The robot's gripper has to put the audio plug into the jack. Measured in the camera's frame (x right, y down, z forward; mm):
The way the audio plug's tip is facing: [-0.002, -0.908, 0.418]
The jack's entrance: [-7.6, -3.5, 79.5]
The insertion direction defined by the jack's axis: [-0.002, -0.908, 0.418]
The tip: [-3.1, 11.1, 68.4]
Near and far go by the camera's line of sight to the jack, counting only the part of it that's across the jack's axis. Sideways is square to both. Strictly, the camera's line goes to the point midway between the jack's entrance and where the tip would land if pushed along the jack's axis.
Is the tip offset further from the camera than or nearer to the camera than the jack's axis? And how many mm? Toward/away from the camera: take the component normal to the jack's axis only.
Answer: Nearer, 4 mm
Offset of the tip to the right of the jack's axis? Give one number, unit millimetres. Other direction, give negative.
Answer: 4
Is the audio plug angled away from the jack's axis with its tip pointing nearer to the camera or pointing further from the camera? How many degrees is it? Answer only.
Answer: 0°
